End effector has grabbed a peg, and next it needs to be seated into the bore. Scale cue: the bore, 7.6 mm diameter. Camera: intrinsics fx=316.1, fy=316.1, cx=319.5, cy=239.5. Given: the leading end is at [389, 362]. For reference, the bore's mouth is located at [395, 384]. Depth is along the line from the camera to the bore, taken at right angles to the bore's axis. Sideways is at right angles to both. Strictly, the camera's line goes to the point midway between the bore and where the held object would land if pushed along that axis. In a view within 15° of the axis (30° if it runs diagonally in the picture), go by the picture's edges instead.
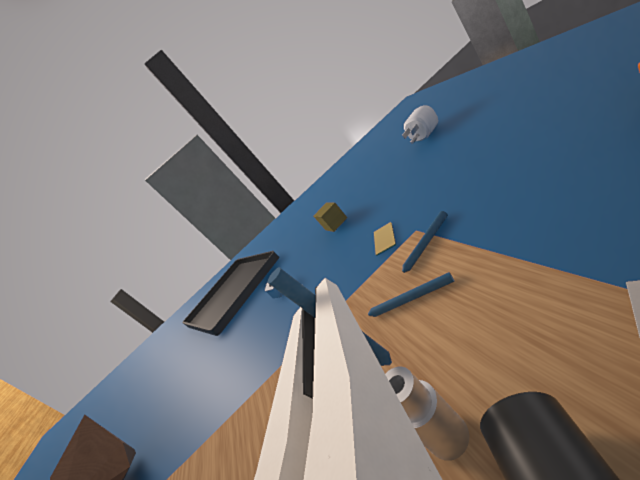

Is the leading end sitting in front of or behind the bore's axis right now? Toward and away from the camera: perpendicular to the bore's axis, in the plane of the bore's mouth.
behind
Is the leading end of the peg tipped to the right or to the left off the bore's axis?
right
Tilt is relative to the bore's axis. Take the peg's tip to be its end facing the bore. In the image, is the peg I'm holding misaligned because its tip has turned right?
Yes
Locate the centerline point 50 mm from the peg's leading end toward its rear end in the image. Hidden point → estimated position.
[296, 292]
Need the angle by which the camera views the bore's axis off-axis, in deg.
43 deg
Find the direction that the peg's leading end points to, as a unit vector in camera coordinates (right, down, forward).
[0.71, 0.61, 0.34]
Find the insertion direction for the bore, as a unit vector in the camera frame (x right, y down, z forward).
[0.62, 0.70, 0.35]
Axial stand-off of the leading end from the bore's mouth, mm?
1 mm
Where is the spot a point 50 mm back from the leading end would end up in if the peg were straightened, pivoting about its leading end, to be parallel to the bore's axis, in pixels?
[309, 280]
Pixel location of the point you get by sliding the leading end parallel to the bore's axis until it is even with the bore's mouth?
[391, 364]
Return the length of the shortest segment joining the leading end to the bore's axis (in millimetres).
9 mm
